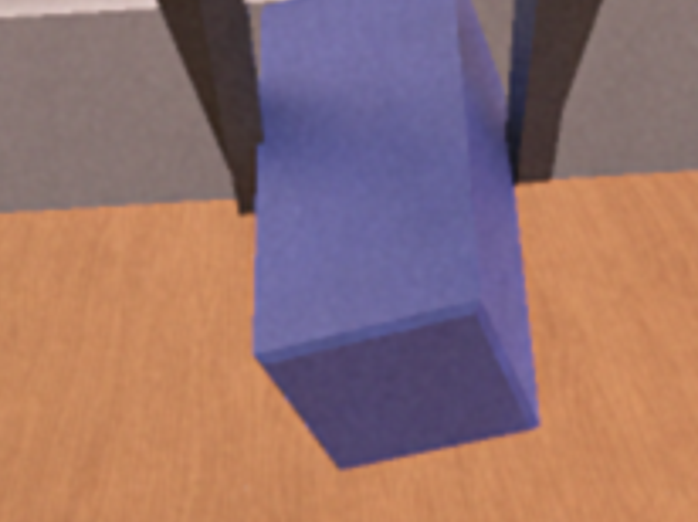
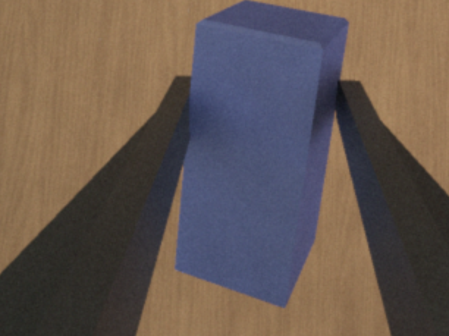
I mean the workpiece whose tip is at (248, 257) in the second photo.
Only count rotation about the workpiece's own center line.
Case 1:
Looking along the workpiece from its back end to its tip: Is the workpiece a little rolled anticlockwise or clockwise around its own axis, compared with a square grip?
clockwise

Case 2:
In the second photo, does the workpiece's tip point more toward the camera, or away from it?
away

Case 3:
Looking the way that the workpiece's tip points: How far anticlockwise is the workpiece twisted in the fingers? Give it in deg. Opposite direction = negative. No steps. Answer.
-18

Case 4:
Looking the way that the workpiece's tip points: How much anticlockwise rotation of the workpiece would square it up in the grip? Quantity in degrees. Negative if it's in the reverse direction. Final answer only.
+18
